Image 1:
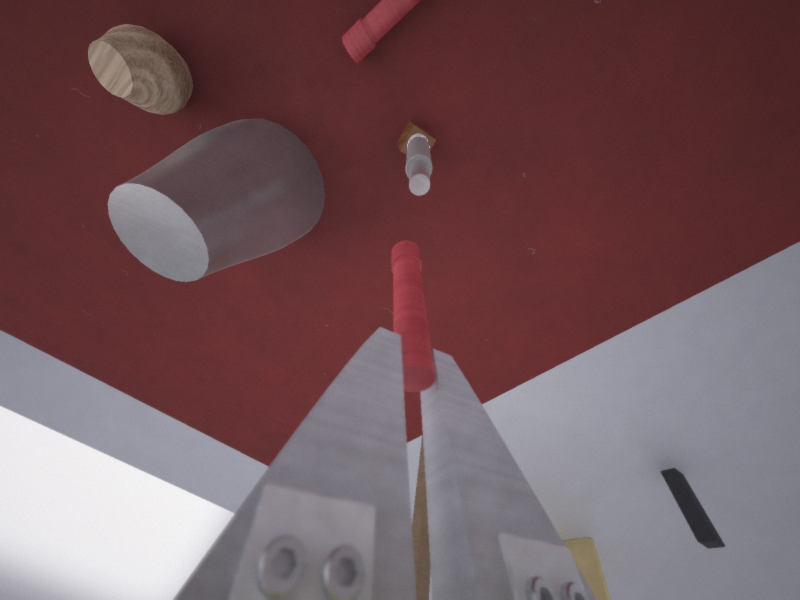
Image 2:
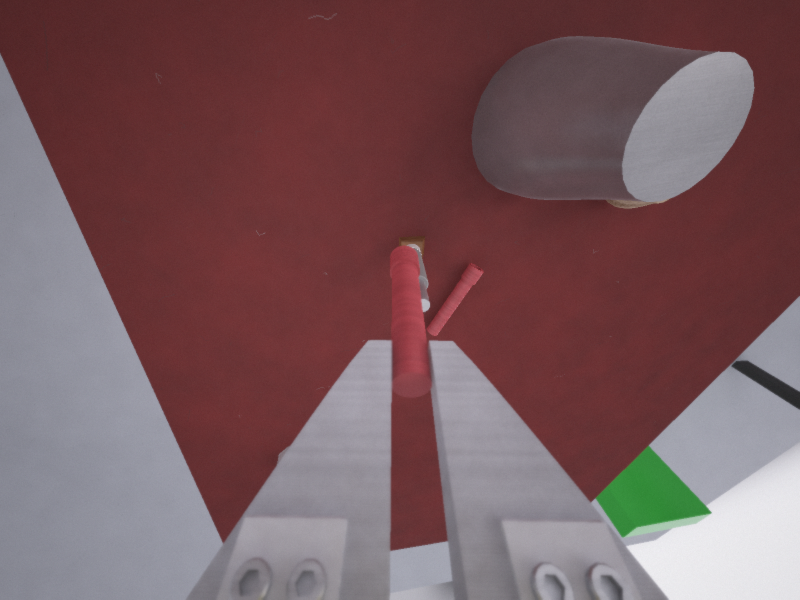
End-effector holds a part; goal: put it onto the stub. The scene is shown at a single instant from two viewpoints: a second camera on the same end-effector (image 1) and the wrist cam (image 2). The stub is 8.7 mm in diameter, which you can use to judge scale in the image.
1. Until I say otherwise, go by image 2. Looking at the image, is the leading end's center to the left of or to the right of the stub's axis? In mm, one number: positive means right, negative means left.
-5
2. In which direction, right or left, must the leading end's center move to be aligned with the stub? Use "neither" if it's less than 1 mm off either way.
right
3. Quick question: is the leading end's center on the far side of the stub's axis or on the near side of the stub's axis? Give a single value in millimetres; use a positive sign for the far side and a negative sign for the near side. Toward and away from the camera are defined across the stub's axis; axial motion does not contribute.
-31
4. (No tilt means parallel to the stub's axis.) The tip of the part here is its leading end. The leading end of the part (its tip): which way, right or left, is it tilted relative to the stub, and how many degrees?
Right, 2°
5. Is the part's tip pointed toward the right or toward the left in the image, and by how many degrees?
Toward the right, 2°
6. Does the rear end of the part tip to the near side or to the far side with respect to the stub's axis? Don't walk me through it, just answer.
far side
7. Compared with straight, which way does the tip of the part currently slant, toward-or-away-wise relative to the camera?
Toward the camera
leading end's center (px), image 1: (405, 253)
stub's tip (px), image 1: (419, 185)
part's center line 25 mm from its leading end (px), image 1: (407, 282)
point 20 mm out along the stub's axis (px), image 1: (420, 203)
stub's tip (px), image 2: (422, 305)
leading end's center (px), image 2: (404, 258)
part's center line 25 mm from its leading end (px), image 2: (405, 287)
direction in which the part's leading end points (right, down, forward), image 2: [0.01, -0.59, 0.80]
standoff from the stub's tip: 2 mm
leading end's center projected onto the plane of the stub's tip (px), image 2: (403, 255)
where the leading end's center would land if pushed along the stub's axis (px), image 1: (405, 250)
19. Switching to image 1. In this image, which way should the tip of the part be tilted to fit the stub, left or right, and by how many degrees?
Right, 3 degrees
